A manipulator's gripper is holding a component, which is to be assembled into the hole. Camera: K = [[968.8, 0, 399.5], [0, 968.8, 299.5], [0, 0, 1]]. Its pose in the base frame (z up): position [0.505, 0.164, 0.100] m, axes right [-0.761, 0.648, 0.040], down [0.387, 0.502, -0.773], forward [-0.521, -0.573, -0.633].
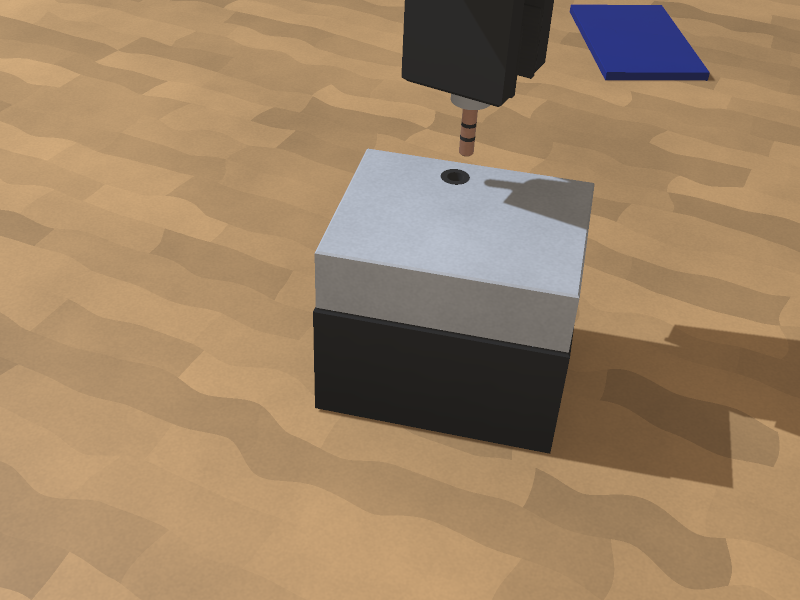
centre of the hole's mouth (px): (455, 176)
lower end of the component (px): (466, 153)
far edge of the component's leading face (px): (466, 151)
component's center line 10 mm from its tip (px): (469, 116)
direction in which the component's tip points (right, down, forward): [-0.04, 0.77, 0.63]
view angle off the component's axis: 60°
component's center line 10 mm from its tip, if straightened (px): (469, 116)
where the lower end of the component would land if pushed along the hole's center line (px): (463, 179)
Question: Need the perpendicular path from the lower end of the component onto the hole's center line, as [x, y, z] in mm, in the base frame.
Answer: [0.8, -2.1, 0.0]
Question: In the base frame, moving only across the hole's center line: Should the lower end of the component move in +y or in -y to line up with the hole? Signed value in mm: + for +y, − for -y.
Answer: -2.1
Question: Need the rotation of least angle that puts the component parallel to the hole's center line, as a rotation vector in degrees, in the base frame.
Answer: [0, 0, 0]
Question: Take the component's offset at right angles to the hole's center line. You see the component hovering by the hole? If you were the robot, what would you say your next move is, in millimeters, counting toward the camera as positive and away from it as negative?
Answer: -0.9 mm
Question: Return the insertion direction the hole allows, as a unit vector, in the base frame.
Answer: [0.00, 0.00, -1.00]
